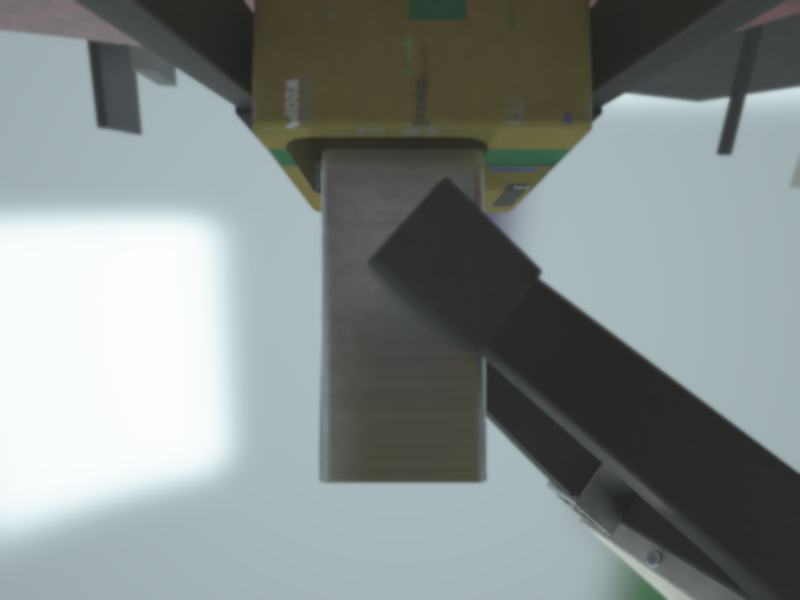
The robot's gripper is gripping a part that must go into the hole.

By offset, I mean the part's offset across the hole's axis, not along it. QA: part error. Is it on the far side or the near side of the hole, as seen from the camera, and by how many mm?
Far side, 1.7 mm

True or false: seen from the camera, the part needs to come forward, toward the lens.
True

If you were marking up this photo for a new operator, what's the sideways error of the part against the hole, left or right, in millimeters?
Right, 3.0 mm

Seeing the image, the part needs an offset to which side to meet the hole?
The left

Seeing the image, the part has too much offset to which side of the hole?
The right

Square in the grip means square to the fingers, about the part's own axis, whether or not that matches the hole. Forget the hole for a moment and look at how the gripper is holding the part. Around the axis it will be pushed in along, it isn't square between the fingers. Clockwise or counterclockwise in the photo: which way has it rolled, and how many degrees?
counterclockwise, 13.3 degrees

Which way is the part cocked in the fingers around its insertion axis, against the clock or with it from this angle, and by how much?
Against the clock, 13.3°
